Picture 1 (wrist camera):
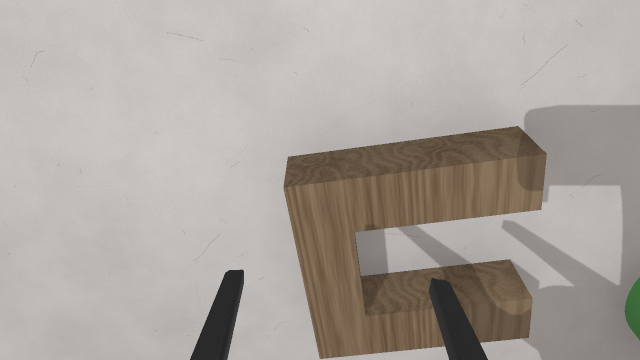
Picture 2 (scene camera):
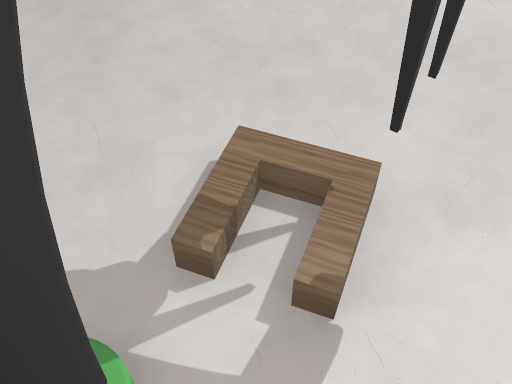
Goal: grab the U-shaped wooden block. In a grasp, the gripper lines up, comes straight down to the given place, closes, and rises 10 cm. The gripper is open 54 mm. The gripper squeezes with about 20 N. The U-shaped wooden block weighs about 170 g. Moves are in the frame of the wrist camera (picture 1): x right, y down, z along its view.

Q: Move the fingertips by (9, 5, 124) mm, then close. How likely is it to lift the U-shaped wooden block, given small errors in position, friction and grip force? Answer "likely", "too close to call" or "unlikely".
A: likely

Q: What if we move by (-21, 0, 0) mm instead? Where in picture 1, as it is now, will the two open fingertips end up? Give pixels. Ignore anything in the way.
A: (171, 276) and (357, 284)

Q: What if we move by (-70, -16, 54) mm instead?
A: (94, 208) and (227, 214)

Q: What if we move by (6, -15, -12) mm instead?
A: (261, 227) and (464, 237)

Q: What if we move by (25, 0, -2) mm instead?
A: (331, 277) and (518, 285)
